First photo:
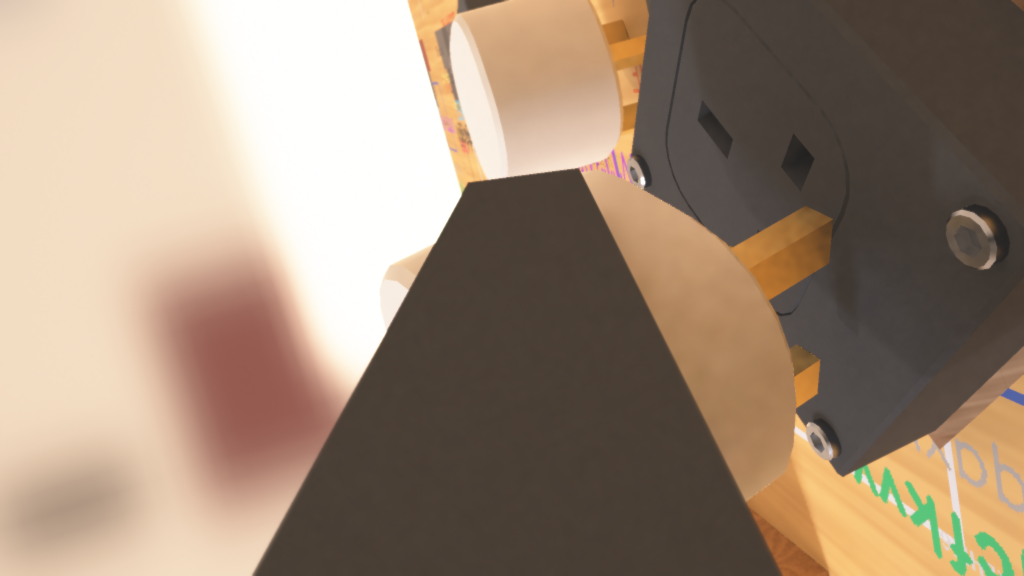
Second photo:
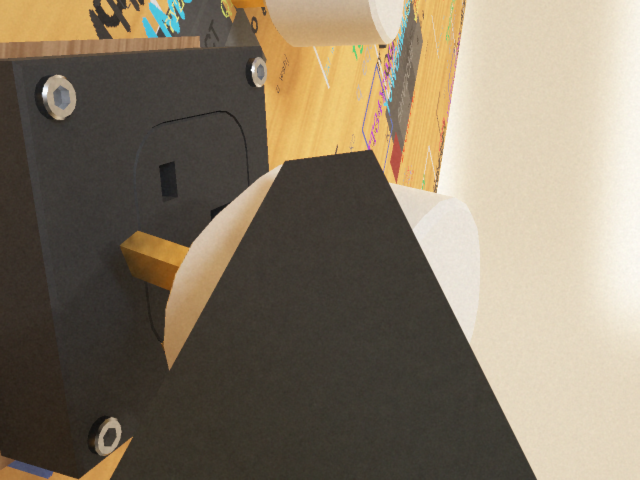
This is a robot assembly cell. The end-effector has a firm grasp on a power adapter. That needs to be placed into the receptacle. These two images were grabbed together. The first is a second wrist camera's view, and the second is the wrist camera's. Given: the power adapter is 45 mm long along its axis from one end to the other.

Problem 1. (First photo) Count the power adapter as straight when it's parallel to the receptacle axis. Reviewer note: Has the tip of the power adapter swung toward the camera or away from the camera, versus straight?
The tip has swung 10° away from the camera.
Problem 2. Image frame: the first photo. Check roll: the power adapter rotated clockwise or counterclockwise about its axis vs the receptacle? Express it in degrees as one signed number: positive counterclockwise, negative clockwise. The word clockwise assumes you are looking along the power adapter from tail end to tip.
22
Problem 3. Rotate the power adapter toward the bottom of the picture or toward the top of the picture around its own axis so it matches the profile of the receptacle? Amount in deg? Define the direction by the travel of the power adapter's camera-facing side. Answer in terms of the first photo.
Down, 22°
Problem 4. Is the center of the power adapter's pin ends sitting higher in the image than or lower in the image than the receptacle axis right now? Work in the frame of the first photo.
Lower
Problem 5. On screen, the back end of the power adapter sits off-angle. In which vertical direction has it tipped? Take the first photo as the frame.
Down
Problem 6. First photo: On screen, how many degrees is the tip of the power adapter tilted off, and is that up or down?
5°, up
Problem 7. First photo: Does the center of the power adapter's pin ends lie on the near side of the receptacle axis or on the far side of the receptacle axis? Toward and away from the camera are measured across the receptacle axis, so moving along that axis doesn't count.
Near side
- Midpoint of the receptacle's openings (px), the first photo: (741, 164)
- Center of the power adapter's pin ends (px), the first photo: (758, 271)
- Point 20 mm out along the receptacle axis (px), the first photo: (621, 213)
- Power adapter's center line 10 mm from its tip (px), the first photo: (702, 304)
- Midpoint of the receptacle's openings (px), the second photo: (202, 225)
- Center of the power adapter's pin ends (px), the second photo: (190, 268)
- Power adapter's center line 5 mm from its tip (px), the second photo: (211, 276)
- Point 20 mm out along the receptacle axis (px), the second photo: (289, 233)
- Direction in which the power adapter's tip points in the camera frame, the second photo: [-0.83, -0.24, 0.51]
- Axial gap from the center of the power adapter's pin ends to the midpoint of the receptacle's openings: 0.92 cm
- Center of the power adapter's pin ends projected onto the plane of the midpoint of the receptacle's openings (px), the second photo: (148, 263)
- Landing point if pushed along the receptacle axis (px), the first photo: (816, 245)
